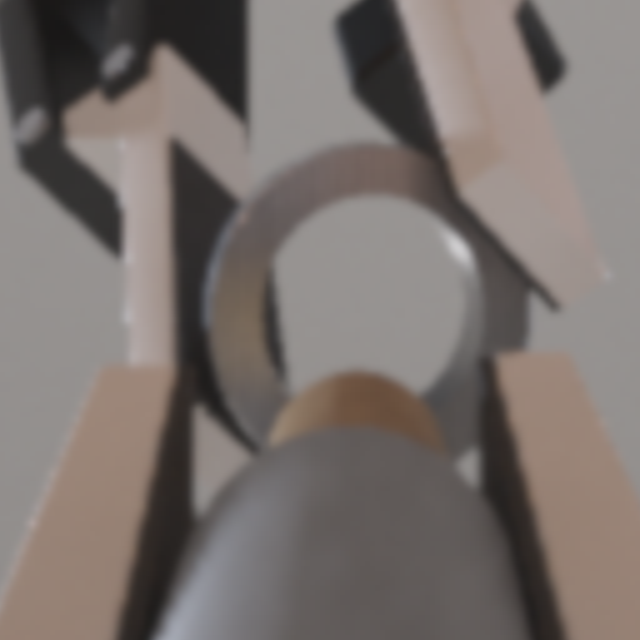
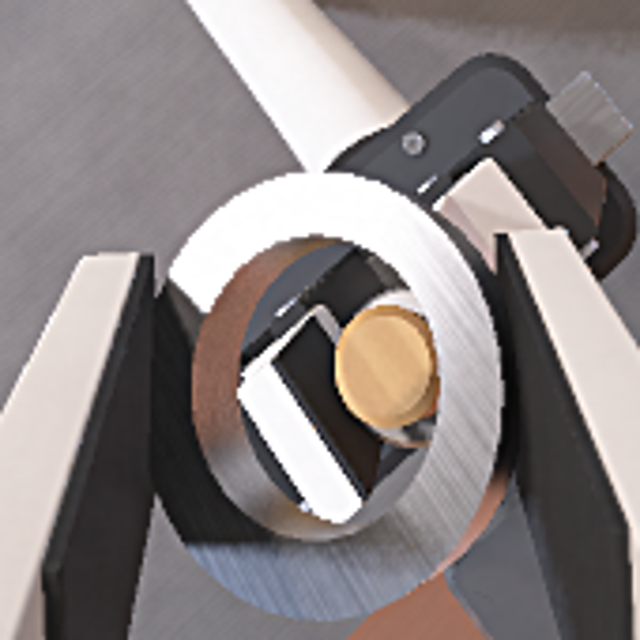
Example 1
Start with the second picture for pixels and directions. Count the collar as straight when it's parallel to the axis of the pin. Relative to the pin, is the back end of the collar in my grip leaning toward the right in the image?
No
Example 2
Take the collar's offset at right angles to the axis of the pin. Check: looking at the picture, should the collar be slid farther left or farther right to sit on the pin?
Farther left
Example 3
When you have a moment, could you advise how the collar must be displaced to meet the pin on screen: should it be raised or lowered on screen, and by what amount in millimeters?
Raised, 1 mm
